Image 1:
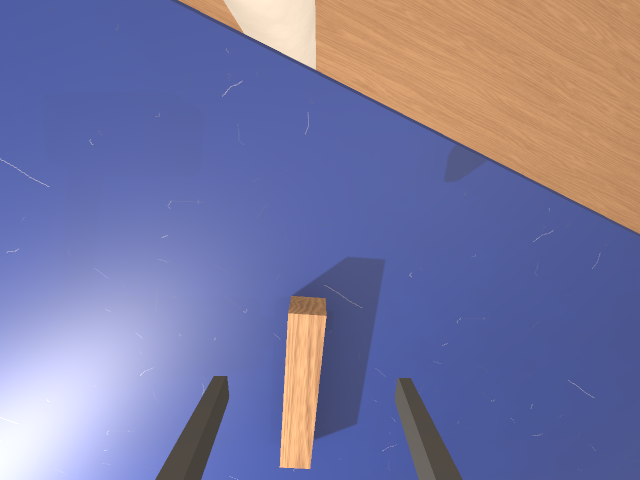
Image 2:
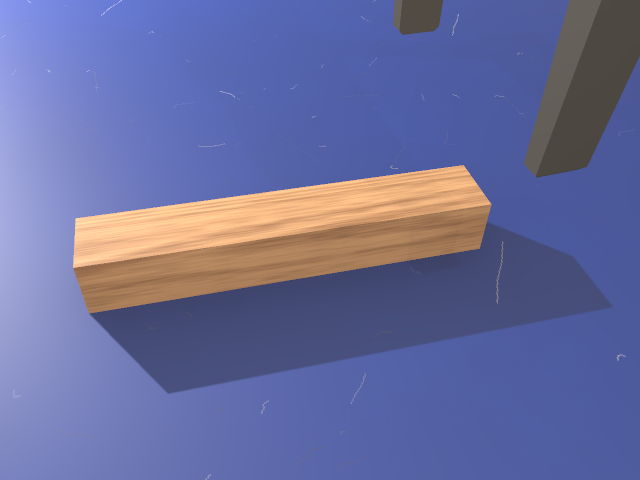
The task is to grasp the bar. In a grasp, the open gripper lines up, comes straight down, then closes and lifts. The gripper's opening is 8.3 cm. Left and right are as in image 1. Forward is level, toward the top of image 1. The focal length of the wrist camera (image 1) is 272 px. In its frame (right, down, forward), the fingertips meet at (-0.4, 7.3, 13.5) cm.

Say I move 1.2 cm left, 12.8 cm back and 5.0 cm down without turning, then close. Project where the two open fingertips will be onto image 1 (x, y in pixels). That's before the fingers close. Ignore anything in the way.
(249, 458) and (351, 458)

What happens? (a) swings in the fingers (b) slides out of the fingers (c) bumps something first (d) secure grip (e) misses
d
